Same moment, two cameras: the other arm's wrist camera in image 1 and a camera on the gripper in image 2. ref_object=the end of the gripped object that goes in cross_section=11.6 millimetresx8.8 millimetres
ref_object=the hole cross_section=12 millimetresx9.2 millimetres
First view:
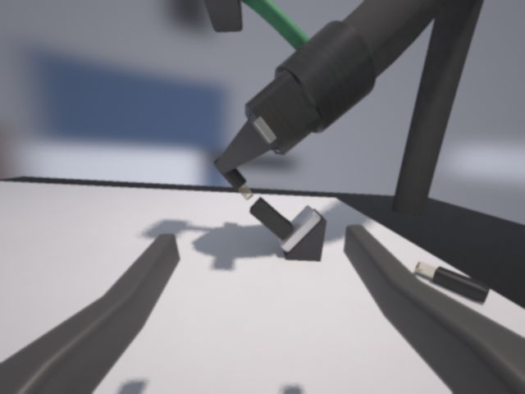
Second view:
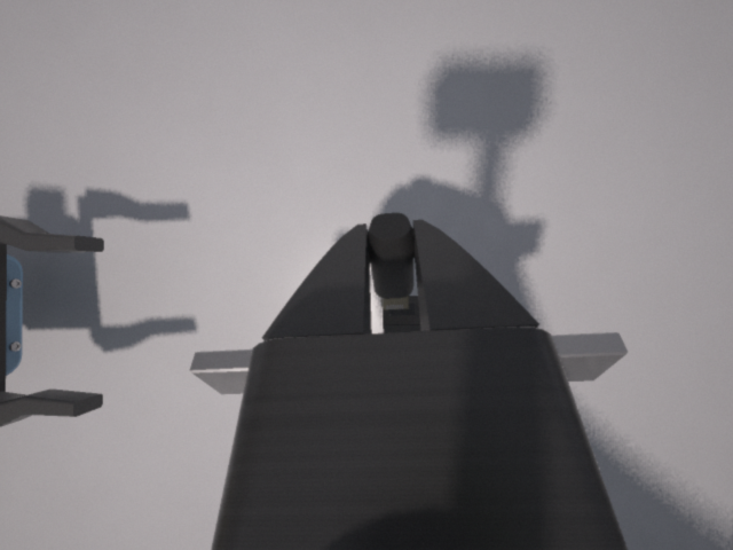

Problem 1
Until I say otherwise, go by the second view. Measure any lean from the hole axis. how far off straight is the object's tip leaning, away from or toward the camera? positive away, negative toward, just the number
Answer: +9°
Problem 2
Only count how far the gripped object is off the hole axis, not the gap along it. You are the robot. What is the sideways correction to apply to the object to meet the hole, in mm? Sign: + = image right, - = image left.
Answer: +3.5 mm
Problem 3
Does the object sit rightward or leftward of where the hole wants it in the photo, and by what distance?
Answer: Leftward, 3.5 mm
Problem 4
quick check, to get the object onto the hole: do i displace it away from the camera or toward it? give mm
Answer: away from the camera, 3.9 mm
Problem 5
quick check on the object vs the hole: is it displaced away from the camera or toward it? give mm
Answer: toward the camera, 3.9 mm
